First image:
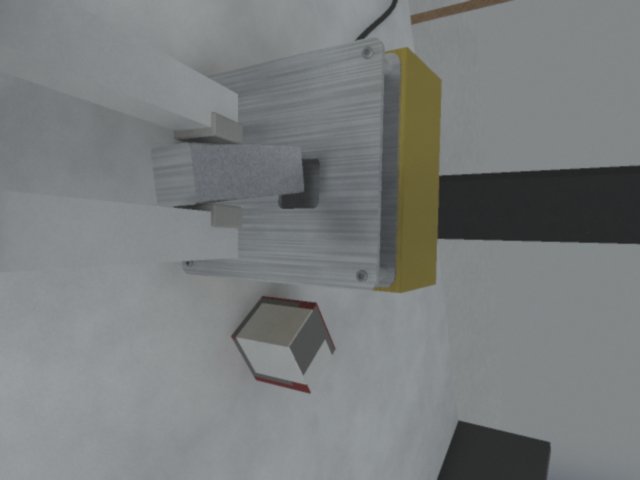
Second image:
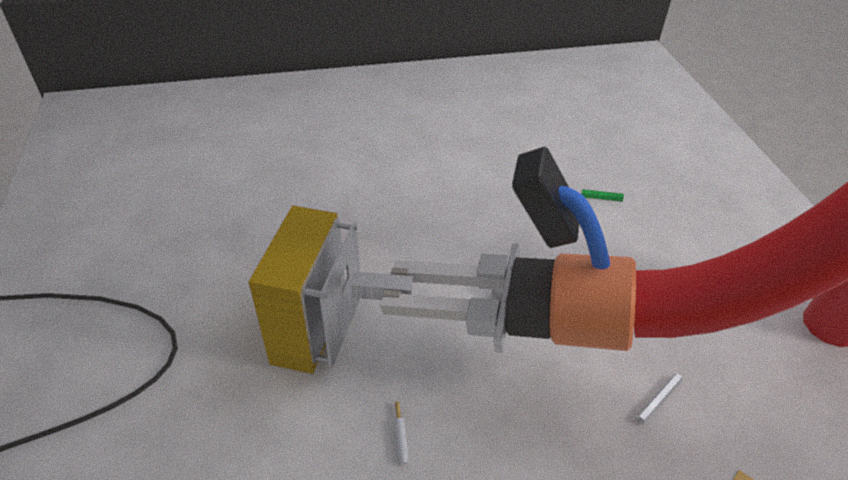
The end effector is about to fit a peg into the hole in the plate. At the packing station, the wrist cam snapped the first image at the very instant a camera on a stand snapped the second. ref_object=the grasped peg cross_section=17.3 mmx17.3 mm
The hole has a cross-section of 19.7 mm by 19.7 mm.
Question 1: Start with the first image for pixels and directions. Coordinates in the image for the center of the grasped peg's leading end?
[284, 170]

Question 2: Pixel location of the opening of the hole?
[298, 183]

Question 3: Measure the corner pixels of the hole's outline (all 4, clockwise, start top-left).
[279, 160], [319, 157], [318, 208], [278, 208]

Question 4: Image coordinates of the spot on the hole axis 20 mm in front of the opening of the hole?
[266, 177]

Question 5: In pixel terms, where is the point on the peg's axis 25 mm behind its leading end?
[238, 172]

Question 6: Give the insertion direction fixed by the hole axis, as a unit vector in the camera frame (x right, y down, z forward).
[0.54, 0.00, 0.84]

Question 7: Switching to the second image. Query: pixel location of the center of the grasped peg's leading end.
[352, 284]

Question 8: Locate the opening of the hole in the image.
[345, 278]

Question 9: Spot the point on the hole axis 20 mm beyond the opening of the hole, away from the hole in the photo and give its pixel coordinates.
[366, 282]

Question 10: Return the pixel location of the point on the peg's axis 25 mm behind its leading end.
[380, 286]

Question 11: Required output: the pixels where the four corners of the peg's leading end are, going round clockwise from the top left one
[353, 270], [354, 283], [351, 298], [350, 285]

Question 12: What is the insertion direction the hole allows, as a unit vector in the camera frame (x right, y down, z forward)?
[-0.97, -0.18, 0.15]

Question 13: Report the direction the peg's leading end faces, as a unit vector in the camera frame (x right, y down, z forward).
[-1.00, -0.08, 0.03]

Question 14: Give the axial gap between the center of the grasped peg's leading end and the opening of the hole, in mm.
8 mm

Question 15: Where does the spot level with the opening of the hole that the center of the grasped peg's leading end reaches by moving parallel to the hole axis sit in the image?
[343, 282]

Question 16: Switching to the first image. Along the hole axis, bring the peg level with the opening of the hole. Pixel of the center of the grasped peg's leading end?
[295, 173]

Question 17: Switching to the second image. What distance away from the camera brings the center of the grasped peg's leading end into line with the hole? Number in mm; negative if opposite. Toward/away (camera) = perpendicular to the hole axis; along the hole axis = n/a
2

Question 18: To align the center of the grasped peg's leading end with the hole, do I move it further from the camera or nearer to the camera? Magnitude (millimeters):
further, 2 mm

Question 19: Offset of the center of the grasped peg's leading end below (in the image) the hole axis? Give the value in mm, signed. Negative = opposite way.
4

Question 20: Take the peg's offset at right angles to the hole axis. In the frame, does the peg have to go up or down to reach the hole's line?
It has to go up in the frame.

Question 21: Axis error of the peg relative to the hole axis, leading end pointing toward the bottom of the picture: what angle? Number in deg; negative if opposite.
6

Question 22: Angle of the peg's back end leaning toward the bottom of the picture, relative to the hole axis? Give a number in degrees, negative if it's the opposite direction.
-6

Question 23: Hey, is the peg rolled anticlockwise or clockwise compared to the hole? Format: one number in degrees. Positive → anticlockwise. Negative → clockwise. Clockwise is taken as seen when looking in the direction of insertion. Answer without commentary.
2

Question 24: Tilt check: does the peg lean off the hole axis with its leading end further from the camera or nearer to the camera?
nearer

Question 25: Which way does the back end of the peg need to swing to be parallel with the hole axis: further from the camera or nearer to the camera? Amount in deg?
nearer, 6°
